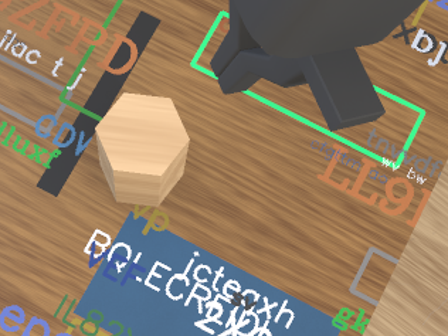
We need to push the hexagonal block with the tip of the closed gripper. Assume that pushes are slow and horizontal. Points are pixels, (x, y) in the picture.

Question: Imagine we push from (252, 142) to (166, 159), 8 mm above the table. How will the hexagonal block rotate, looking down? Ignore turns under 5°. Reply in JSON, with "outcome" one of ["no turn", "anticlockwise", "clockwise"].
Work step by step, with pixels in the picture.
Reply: In the picture, it goes mostly left.
The center of mass is at (141, 153). Projected to the push's height, it's at (141, 163).
The push's line passes through the center of mass.
Pushing left, through the center of mass, slides it with almost no turn.
Answer: {"outcome": "no turn"}
